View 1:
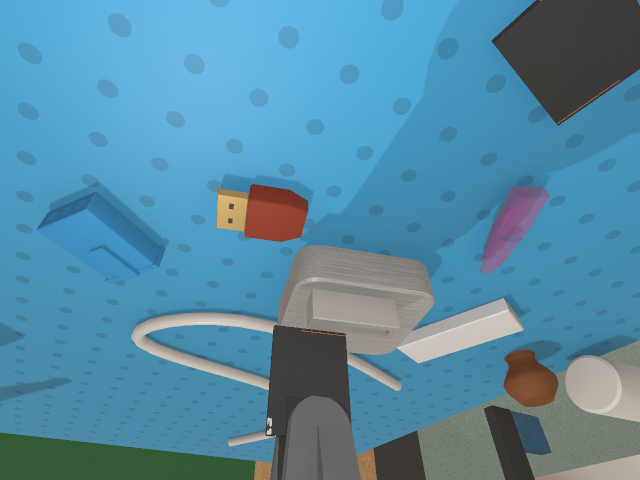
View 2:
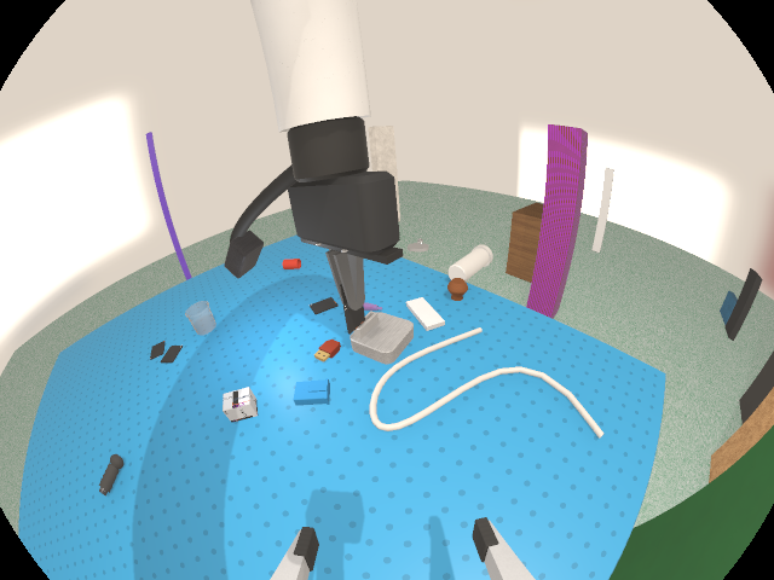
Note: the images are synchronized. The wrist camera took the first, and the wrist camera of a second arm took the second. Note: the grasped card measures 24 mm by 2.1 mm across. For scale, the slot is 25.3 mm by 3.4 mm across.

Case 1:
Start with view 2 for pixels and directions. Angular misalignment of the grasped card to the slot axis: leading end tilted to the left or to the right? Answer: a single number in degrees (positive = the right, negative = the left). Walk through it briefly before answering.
Leading end at (356, 327)
10 mm back along its center line: (355, 318)
If it were straight, that would be at (355, 318)
The difference has a component of 0.2 px to the right
At about 1.08 px/mm, that's 0.2 / 1.08 = 0.2 mm
Its tail end leans asin(0.2 / 10) = 1° that way, so its leading end points to the left
=> -1
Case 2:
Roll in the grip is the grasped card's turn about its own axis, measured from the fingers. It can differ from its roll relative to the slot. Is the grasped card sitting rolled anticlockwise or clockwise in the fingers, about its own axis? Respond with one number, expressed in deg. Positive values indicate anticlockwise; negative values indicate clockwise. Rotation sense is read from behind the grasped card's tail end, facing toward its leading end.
+9
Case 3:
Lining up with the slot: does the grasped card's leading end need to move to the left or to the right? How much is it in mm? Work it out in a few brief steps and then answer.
Leading end at (356, 327), slot at (365, 319)
Gap along the axis ≈ 1.7 mm
Pushed straight in, it lands at (357, 328)
Its miss has a component of 9.6 px to the left
Scale that way ≈ 1.03 px/mm
Offset = 9.6 / 1.03 = 9.3 mm
=> 9.3 mm right
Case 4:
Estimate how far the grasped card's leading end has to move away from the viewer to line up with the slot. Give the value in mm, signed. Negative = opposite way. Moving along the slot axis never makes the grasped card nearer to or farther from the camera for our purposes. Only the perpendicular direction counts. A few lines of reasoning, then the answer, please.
View 2: leading end at (356, 327), slot at (365, 319)
View 1: leading end at (310, 330), slot at (353, 329)
Let g be the gap along the axis, d the offset away from view 2's camera, and s the offset to the right in view 2
s ≈ -9.3 mm
In view 2 it looks -5.7 mm out along the axis: 0.81 g + 0.59 d + 0.01 s = -5.7
In view 1 it looks -14.2 mm across the axis (right is positive): 0.93 d + 0.36 s = -14.2
Solving: g = 1.6 mm, d = -11.7 mm
=> +11.7
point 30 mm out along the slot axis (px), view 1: (362, 424)
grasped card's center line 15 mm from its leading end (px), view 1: (309, 375)
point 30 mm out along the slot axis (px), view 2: (361, 293)
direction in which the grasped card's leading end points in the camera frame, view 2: [0.05, 0.83, 0.55]
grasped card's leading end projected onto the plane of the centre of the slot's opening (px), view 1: (310, 325)
